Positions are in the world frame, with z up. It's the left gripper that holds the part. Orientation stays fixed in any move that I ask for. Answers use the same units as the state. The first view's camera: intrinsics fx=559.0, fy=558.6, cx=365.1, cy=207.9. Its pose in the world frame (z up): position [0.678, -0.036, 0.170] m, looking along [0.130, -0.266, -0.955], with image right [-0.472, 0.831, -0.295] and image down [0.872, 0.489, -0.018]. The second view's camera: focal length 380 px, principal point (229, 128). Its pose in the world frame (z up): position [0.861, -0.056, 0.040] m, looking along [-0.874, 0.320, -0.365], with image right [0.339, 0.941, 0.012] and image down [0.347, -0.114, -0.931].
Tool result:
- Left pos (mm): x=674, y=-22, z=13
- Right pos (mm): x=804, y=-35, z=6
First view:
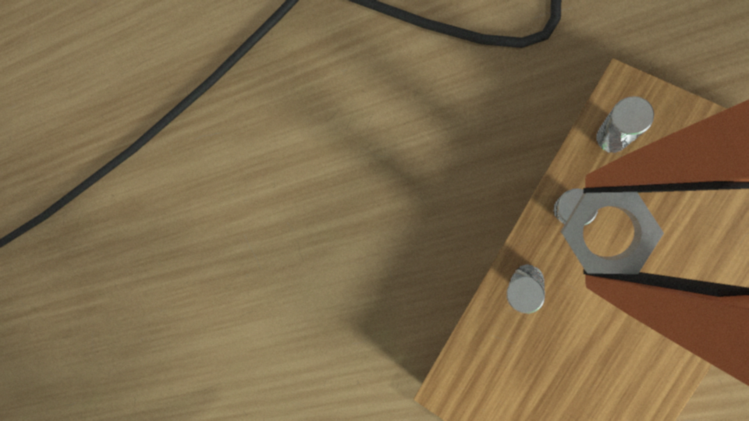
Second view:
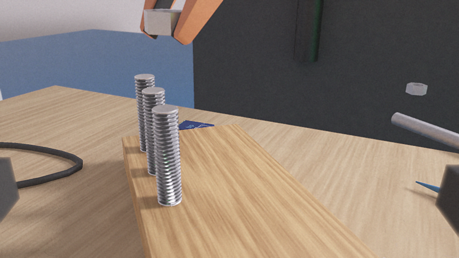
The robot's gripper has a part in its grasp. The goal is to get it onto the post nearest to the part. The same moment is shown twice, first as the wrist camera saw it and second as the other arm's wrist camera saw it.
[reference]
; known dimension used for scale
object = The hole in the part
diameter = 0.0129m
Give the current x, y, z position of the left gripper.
x=674, y=-22, z=13
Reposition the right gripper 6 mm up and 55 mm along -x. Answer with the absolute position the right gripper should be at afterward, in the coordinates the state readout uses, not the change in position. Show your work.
Now at x=804, y=-35, z=6
Move by x=-55, y=0, z=6
x: 804 - 55 = 749
y: -35 + 0 = -35
z: 6 + 6 = 12
Final answer: x=749, y=-35, z=12
